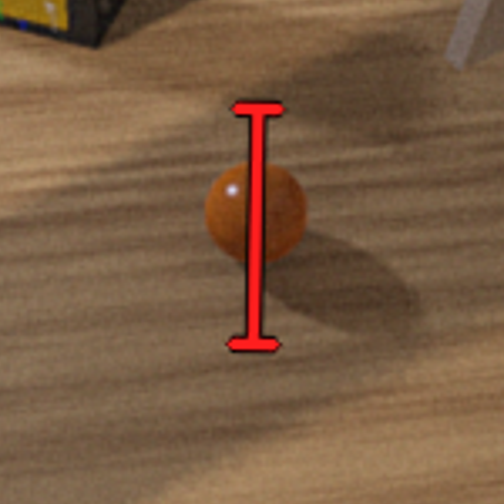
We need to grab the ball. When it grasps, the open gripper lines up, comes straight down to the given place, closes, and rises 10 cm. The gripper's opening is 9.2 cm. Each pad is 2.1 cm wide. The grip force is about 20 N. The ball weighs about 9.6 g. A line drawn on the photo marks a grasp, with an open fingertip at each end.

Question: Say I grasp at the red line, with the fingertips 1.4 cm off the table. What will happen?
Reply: It's held firmly, and lifts cleanly.
